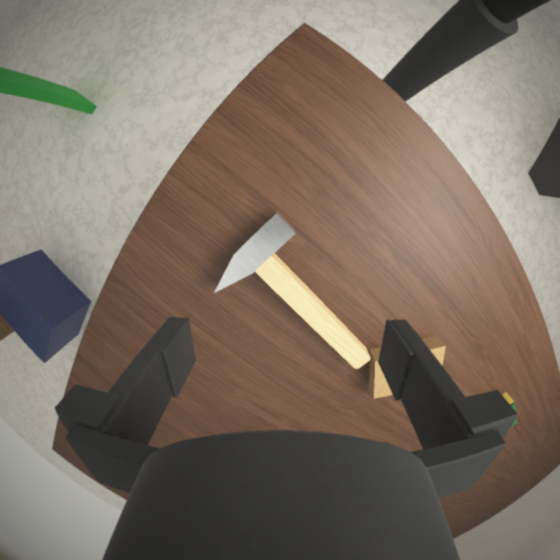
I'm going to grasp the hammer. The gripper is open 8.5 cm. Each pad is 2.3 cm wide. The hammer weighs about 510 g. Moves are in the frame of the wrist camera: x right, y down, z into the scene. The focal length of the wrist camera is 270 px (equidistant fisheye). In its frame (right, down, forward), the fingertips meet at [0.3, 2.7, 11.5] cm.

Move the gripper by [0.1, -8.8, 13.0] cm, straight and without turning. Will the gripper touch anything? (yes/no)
no

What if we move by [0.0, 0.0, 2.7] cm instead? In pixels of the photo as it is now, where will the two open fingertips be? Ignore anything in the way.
[207, 329] and [364, 331]

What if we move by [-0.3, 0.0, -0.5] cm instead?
[182, 341] and [378, 344]

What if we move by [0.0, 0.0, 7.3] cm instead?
[224, 317] and [344, 319]

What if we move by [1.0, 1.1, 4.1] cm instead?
[230, 343] and [372, 343]
